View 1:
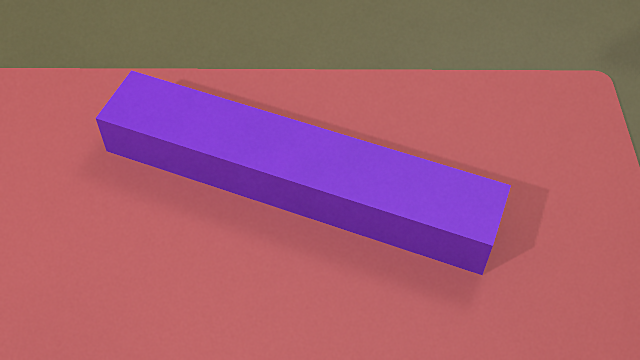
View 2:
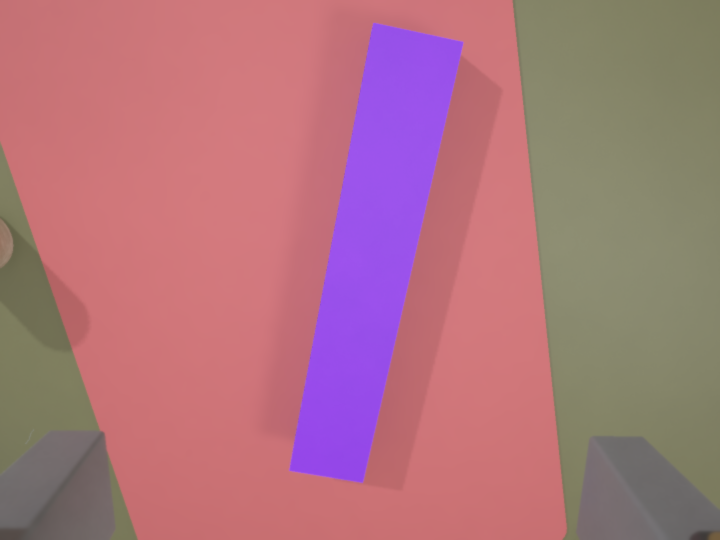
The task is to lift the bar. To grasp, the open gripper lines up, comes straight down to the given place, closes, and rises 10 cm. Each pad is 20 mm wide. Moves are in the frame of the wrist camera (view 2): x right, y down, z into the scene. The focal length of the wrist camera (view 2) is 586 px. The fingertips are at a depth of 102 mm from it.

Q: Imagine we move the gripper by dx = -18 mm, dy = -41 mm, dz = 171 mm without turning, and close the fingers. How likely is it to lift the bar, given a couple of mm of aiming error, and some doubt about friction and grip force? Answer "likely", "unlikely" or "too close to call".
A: too close to call
